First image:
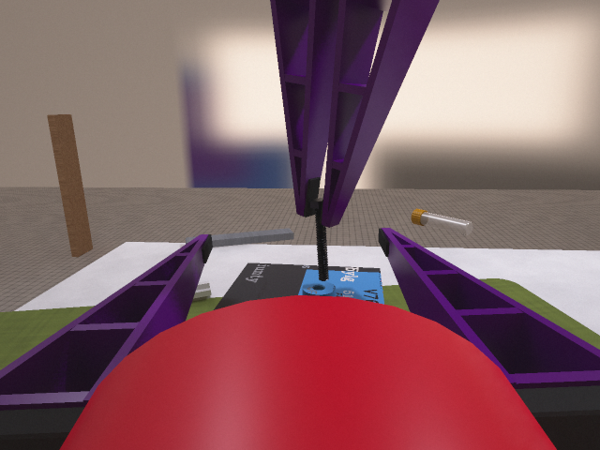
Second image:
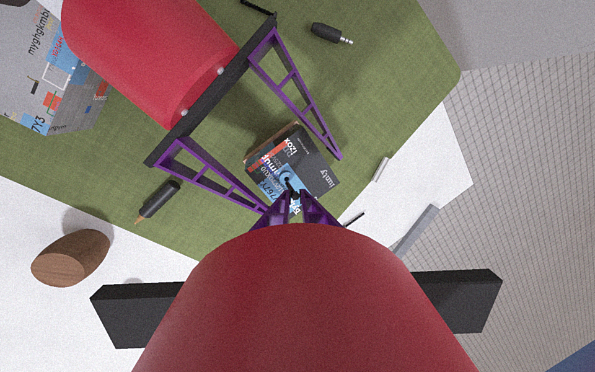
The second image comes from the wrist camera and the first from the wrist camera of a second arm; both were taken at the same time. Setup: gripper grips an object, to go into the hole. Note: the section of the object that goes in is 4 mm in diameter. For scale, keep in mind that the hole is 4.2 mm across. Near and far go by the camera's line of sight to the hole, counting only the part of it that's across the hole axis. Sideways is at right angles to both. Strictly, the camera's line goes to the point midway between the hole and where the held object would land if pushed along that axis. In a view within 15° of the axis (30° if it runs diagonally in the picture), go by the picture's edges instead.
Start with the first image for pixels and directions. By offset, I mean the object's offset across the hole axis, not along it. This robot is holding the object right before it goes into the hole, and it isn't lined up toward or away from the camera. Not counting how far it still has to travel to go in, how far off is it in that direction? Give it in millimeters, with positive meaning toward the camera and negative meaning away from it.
-2.2 mm
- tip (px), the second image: (287, 183)
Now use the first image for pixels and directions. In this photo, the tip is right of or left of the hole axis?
right
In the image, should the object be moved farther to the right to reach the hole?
No
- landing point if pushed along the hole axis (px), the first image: (323, 285)
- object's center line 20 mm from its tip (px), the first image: (320, 228)
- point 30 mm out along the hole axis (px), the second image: (292, 192)
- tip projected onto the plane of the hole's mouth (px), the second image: (286, 182)
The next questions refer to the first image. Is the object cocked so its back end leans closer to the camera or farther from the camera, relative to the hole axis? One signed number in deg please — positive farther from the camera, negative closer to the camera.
1
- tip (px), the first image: (323, 279)
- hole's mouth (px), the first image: (318, 287)
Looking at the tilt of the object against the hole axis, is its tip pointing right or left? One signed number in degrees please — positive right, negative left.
3
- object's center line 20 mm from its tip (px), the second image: (292, 191)
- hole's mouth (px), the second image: (286, 179)
